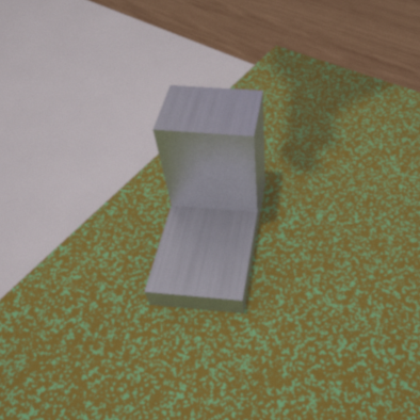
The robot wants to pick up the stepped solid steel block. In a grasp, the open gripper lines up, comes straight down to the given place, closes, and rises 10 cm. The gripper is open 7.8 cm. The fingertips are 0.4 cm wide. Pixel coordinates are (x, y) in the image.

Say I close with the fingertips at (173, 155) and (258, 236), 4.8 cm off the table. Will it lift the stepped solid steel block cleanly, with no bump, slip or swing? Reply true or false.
false
